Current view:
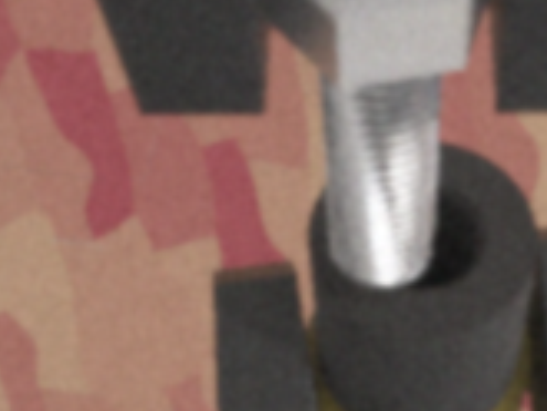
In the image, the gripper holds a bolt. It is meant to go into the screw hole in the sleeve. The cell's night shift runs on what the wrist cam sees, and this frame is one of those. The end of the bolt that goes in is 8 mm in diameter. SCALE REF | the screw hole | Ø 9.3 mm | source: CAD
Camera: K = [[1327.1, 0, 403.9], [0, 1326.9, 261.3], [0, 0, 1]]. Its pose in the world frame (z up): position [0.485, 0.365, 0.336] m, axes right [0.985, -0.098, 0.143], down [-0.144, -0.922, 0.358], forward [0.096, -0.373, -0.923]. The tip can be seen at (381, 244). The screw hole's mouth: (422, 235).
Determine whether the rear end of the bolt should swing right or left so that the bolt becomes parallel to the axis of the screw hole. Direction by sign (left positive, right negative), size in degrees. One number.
0

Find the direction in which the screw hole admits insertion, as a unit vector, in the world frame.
[0.00, -0.78, -0.63]

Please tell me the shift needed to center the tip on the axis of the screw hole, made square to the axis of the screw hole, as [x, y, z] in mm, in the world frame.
[3.7, 1.1, -1.4]

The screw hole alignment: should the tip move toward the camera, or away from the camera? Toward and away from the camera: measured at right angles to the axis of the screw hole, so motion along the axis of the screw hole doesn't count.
away

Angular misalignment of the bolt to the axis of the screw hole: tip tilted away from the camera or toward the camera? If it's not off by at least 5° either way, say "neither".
neither

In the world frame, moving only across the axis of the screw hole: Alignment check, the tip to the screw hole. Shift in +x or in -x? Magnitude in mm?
4 mm +x

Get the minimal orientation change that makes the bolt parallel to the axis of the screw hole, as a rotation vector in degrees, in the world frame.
[0, 0, 0]
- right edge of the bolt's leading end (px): (430, 246)
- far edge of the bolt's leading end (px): (382, 203)
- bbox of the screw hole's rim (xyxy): [365, 186, 479, 285]
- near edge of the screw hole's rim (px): (421, 285)
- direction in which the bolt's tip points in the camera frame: [-0.01, 0.49, 0.87]
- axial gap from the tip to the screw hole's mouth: 2 mm
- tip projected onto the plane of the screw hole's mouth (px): (381, 260)
